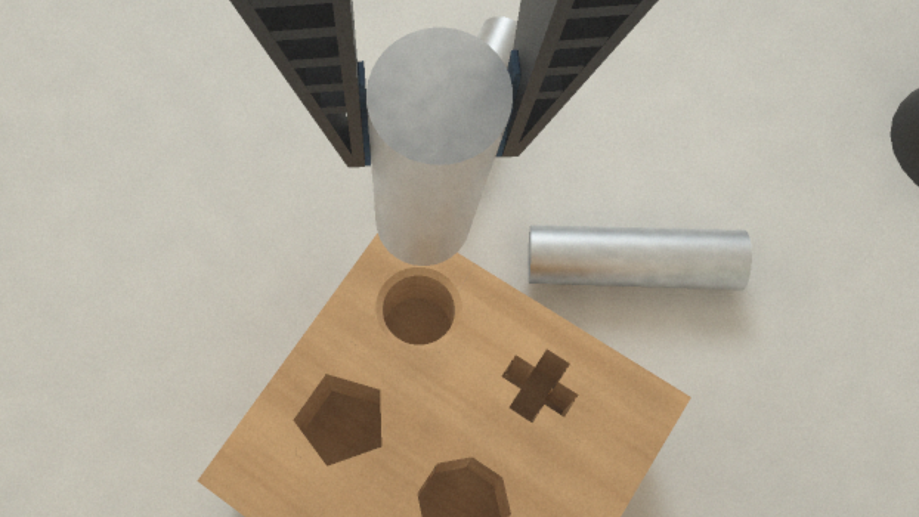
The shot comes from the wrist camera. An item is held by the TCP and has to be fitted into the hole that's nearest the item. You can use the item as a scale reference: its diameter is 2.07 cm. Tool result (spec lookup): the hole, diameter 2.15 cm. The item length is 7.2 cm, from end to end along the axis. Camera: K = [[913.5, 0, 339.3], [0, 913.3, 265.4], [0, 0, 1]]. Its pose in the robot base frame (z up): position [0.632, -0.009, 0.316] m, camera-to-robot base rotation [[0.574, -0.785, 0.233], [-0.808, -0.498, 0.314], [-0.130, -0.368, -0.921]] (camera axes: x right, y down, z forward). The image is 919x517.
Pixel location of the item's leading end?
(423, 219)

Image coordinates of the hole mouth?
(418, 307)

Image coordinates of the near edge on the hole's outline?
(416, 343)

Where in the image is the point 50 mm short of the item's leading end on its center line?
(432, 145)

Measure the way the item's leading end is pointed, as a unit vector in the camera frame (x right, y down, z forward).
[0.06, 0.20, 0.98]

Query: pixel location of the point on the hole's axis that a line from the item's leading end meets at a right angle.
(425, 213)

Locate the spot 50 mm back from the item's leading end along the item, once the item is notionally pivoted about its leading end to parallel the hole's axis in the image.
(430, 107)

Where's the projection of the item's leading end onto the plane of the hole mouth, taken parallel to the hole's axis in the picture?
(417, 312)

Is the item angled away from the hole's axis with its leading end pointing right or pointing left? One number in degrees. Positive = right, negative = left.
-1

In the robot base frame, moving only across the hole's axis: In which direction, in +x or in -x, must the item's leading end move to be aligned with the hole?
+x

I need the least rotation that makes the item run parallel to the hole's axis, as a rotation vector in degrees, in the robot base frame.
[-5, 6, 1]

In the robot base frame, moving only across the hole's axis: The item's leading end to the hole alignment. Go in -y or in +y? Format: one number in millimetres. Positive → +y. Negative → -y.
0.3

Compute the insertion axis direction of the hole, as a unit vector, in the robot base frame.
[0.00, 0.08, -1.00]

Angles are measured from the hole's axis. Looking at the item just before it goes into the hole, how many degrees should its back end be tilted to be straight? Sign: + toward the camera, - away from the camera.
-8°

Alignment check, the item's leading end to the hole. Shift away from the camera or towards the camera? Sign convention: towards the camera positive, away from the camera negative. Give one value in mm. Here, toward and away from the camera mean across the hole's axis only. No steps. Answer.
-1.4
